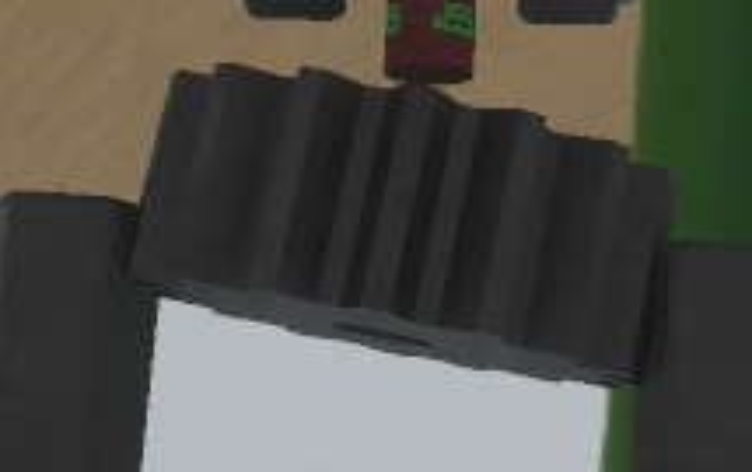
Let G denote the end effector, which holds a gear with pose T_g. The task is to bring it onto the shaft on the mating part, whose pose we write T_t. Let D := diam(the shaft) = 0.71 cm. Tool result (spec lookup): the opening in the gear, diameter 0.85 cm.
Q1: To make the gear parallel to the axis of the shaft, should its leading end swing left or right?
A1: Left
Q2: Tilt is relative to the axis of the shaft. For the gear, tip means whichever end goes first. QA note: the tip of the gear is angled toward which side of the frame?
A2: Right
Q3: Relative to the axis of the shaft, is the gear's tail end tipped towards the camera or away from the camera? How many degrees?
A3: Away, 1 degree
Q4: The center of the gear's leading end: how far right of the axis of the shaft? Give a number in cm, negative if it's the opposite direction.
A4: 0.0
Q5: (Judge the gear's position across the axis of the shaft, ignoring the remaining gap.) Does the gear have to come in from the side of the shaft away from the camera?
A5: Yes
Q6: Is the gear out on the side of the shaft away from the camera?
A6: Yes
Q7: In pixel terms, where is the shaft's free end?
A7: (428, 74)
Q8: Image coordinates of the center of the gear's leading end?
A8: (424, 140)
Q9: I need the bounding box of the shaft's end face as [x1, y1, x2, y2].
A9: [383, 64, 473, 85]
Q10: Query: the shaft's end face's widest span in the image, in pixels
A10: 90 px
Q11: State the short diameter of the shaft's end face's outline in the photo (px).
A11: 21 px
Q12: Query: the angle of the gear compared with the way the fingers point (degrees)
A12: 9 degrees
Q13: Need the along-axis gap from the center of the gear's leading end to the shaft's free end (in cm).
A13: 0.5 cm
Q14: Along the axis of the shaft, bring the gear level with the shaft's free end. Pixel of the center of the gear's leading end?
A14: (426, 81)
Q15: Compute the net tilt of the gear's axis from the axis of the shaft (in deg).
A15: 10 degrees
